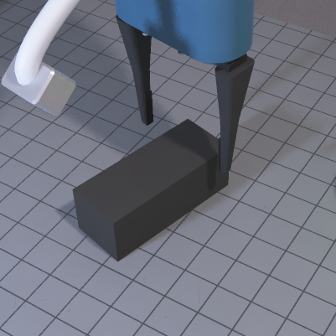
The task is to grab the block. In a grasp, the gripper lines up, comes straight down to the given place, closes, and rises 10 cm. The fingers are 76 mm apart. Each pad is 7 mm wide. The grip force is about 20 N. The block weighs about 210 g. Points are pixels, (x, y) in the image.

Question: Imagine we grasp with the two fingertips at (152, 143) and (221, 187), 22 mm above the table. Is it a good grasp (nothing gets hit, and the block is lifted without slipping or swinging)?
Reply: Yes
